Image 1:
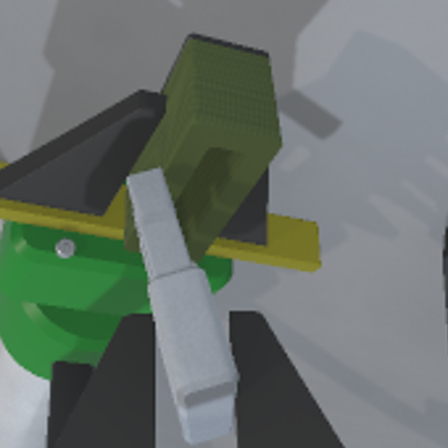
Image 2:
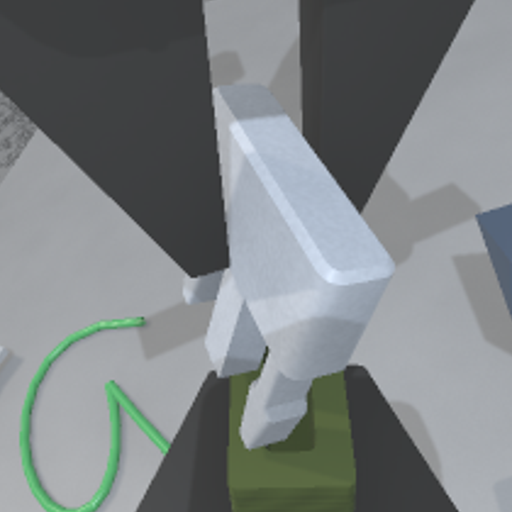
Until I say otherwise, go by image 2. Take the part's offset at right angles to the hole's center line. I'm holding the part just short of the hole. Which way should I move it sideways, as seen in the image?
Right.
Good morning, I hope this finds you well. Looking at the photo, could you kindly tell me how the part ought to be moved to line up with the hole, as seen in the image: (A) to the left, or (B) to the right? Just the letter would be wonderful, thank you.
B
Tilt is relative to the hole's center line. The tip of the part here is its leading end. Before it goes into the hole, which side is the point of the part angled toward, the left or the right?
It's angled toward the left.
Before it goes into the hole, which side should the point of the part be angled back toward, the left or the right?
It should be angled back toward the right.
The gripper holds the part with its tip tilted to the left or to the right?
The tip is tilted to the left.
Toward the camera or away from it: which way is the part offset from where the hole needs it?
Toward
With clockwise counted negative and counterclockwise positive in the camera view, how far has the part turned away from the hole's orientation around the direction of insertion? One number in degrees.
+23°
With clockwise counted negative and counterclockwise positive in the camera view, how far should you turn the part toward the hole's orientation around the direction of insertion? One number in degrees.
-23°
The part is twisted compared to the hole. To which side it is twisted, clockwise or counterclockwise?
Counterclockwise
